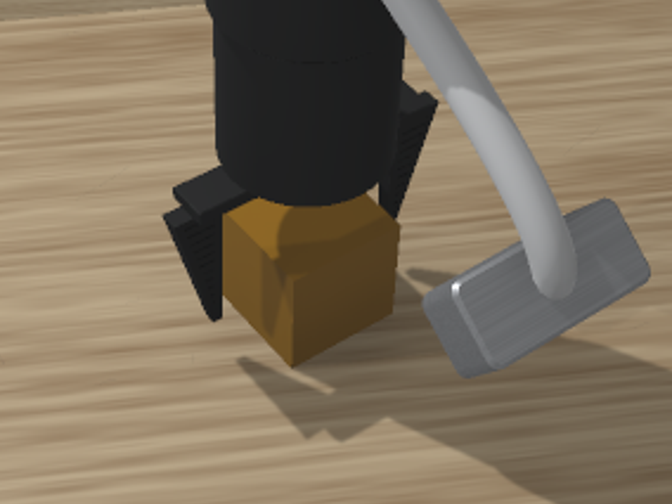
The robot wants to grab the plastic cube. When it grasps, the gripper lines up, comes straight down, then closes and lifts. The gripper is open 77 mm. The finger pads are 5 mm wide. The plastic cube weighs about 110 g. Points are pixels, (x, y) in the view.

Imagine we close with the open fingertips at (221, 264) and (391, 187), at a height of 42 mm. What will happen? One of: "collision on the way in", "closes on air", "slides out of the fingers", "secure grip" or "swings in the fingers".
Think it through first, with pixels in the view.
Way in: clear.
The fingers overlap it by 7 mm from their tips.
Width at the pads: 49 mm
Once gripped, the pads press on it head-on.
Weight: about 110 g
Center of mass: (306, 259), 1 mm horizontally from the middle of where it's gripped
The pads can hold that.
Answer: secure grip
